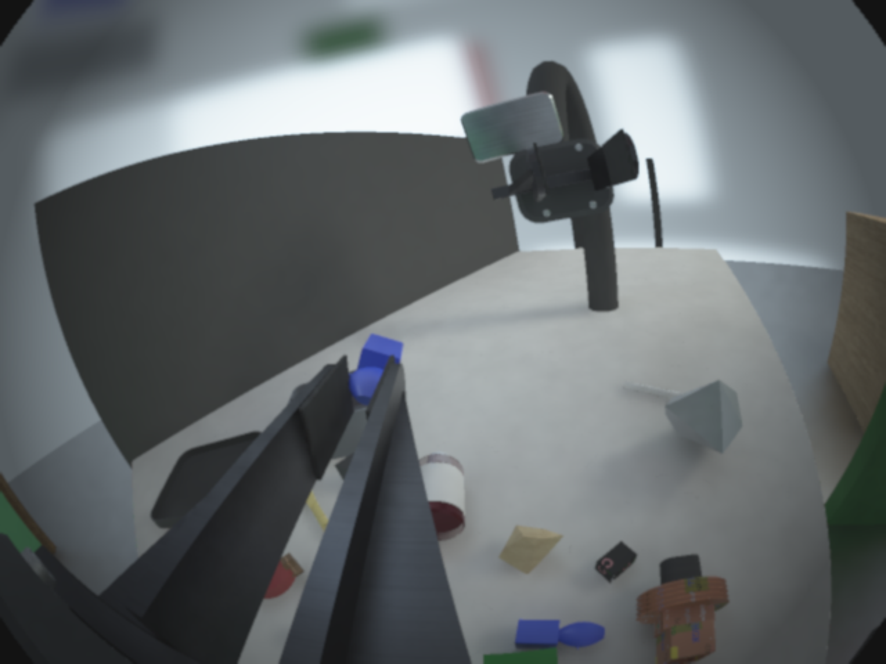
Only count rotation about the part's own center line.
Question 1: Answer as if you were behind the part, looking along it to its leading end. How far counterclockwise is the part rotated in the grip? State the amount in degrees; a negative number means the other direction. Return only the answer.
-19

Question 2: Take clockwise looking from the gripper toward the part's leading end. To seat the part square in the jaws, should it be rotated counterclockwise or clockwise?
counterclockwise

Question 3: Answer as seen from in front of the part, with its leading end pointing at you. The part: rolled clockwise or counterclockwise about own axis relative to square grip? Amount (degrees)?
counterclockwise, 19 degrees

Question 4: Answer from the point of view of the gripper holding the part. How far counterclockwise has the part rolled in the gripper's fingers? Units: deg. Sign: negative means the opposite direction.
-19
